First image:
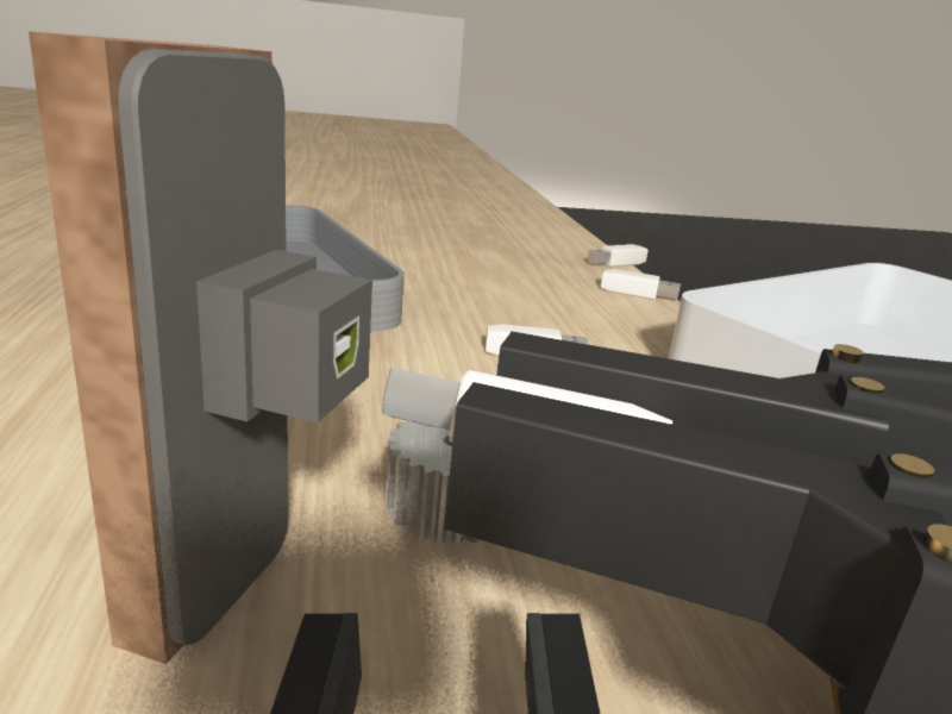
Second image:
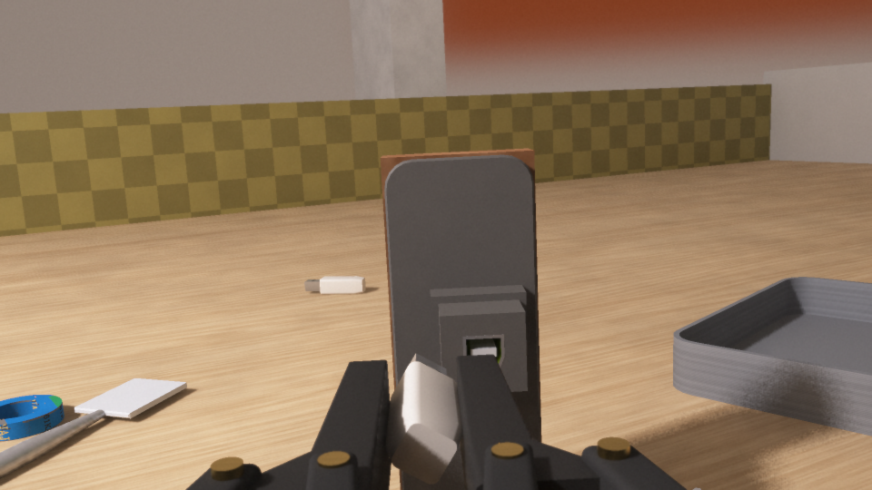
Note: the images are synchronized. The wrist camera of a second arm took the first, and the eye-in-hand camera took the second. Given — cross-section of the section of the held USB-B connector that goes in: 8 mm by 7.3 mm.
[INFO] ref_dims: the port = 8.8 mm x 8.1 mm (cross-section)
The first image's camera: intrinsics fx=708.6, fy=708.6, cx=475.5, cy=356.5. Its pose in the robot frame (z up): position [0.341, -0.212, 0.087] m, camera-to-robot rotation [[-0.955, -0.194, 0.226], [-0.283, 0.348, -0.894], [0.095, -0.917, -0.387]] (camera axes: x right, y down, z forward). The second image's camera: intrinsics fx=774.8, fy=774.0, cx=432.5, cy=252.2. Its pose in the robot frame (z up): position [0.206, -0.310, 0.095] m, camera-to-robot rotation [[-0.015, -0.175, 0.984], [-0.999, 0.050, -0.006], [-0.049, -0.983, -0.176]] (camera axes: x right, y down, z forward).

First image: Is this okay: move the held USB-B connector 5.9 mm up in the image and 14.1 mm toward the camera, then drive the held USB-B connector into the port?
No. That move goes the wrong way. Twist the held USB-B connector 32° counterclockwise, as seen from its tail end. Move the held USB-B connector 5.9 mm up in the image and 14.1 mm away from the camera. Then push it straight in.
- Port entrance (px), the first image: [346, 348]
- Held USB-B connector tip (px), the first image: [392, 393]
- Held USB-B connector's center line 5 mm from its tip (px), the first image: [421, 399]
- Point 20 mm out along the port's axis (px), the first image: [448, 369]
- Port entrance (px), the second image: [483, 354]
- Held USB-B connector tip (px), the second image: [423, 373]
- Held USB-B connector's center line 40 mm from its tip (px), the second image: [424, 446]
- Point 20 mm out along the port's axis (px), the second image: [491, 380]
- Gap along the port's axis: 15.5 mm
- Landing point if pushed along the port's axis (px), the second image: [423, 353]
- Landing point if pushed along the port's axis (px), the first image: [305, 374]
